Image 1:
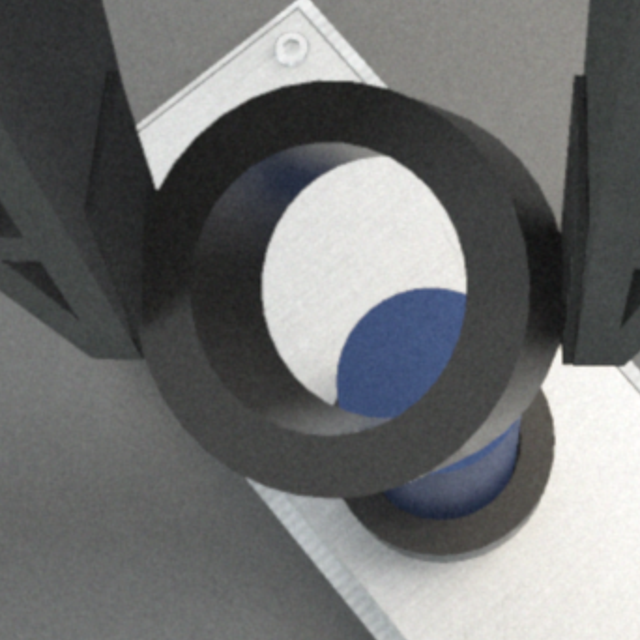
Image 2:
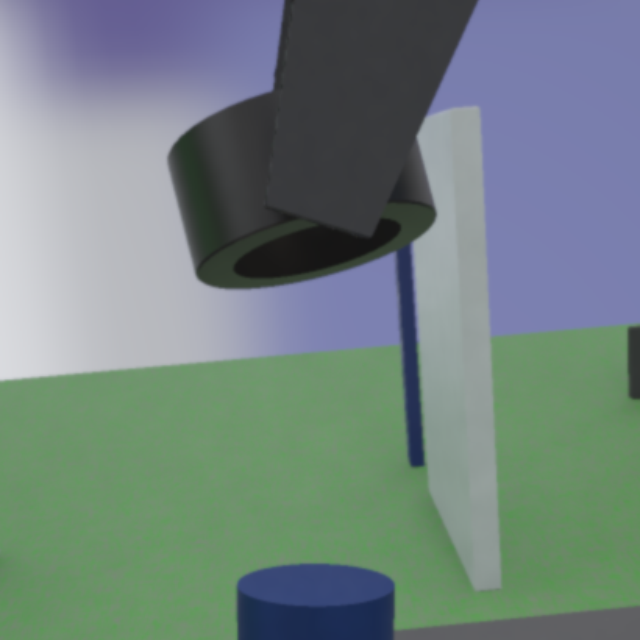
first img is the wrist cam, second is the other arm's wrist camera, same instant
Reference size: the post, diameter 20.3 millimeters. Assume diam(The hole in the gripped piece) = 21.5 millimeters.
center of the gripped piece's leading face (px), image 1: (384, 287)
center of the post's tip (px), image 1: (430, 379)
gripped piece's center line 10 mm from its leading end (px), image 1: (344, 288)
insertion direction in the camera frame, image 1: [0.02, 0.25, 0.97]
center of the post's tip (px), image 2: (316, 583)
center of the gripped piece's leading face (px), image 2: (317, 249)
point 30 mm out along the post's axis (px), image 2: (318, 348)
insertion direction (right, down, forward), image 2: [-0.02, 0.98, 0.18]
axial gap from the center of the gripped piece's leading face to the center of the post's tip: 42 mm
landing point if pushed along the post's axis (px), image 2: (314, 578)
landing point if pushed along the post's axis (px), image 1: (407, 378)
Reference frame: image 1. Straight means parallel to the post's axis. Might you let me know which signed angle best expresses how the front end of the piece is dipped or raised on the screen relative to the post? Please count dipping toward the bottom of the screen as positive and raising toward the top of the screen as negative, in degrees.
-13°
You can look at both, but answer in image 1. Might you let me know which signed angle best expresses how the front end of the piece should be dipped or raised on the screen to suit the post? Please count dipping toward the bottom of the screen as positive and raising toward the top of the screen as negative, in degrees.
+13°
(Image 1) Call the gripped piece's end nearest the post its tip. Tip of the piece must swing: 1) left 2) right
1
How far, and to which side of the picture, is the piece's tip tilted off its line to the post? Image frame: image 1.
14° to the right
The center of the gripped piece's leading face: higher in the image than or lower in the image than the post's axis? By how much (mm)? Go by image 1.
0 mm
